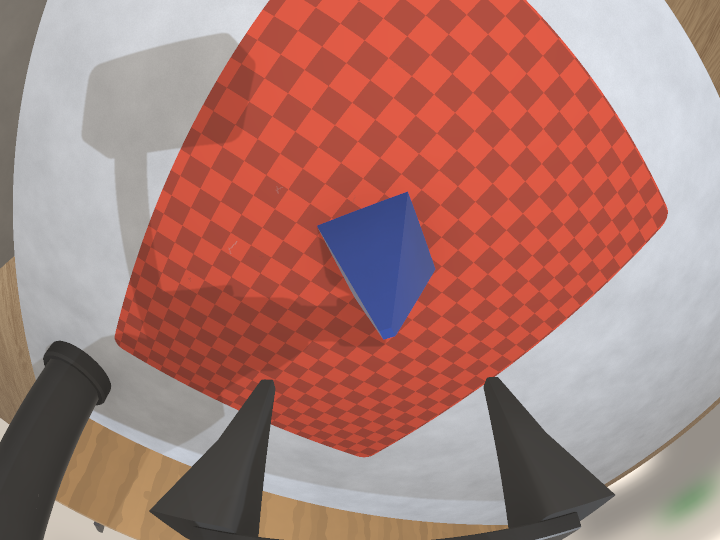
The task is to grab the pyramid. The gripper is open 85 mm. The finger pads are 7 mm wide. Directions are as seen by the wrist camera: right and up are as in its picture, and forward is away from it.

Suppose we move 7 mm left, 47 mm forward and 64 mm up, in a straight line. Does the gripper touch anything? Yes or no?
No

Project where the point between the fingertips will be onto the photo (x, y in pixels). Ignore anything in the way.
[362, 234]
